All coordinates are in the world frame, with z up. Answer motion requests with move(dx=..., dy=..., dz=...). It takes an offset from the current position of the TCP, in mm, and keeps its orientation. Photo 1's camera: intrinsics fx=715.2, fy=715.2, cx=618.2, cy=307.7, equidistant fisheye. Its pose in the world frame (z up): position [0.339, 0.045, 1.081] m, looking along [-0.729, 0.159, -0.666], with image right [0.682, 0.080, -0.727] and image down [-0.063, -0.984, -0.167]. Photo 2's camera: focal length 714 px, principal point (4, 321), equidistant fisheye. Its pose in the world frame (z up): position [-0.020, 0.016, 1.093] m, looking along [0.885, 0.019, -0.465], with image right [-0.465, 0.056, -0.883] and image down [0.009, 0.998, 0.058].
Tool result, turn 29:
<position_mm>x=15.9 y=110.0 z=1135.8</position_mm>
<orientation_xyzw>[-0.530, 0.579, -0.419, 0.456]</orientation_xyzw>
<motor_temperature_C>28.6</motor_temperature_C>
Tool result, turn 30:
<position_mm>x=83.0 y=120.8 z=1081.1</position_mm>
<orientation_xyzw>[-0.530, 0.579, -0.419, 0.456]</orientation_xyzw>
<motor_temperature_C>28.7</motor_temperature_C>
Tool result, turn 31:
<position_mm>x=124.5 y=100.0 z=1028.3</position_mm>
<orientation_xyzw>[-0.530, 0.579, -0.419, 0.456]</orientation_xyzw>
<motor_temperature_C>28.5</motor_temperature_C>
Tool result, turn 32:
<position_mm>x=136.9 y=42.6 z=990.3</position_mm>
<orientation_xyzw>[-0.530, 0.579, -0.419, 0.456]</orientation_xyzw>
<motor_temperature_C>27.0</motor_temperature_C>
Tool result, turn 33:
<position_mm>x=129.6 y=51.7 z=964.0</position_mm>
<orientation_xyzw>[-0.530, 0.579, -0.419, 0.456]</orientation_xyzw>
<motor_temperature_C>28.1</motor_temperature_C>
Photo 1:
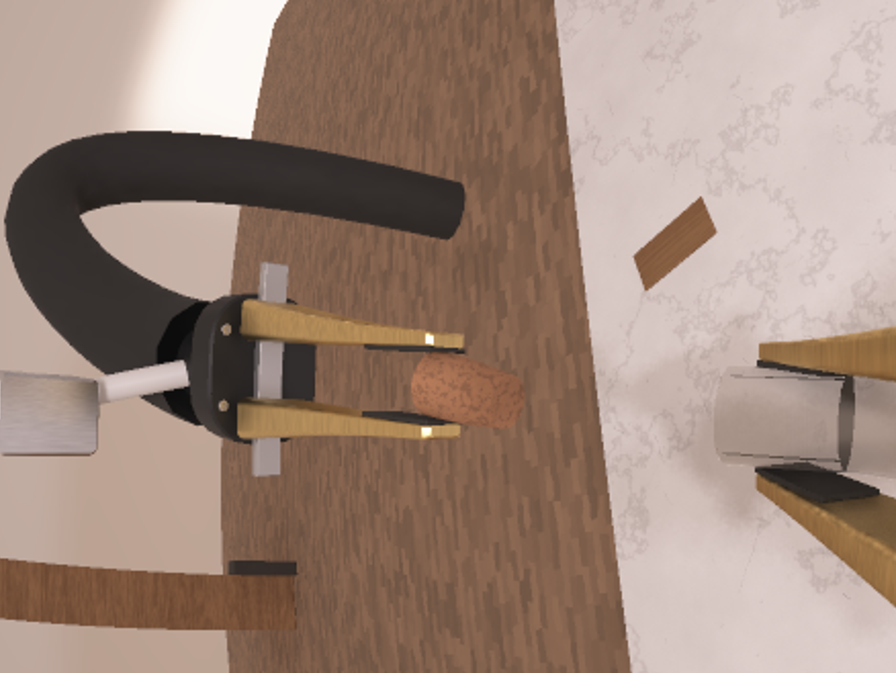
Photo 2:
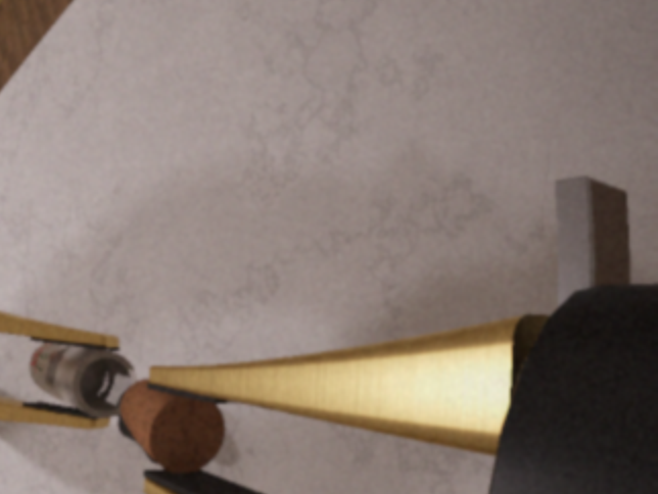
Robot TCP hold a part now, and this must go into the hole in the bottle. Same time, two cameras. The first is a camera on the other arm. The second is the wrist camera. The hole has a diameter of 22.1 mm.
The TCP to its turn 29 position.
move(dx=-113.7, dy=58.3, dz=171.8)
